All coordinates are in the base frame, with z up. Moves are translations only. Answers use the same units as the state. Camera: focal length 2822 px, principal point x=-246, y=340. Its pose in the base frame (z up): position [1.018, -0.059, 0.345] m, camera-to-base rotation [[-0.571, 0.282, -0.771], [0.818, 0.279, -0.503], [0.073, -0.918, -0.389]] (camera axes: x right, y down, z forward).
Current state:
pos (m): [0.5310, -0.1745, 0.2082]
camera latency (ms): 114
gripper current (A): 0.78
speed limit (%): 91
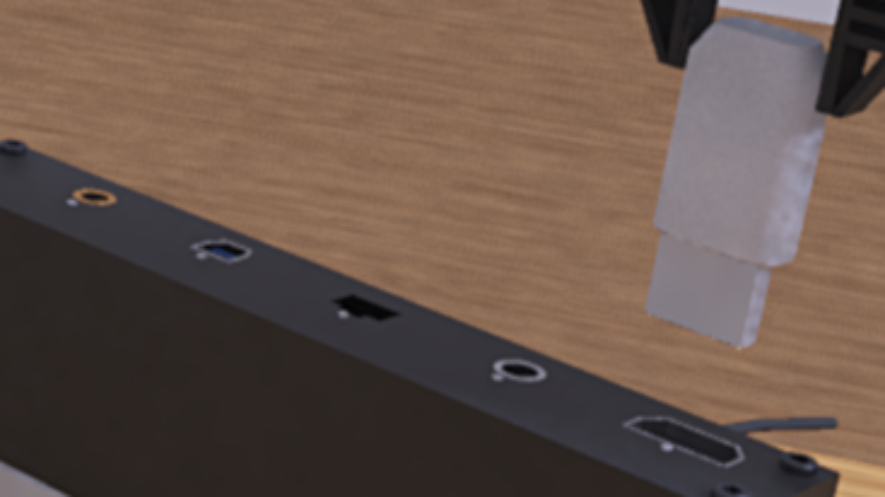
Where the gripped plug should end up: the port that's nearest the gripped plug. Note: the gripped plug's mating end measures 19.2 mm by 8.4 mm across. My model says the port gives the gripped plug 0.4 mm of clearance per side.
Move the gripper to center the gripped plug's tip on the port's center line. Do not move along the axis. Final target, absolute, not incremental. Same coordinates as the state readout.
[0.5313, -0.1728, 0.2082]
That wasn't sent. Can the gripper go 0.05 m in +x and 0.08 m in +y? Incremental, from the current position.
[0.0500, 0.0800, 0.0000]
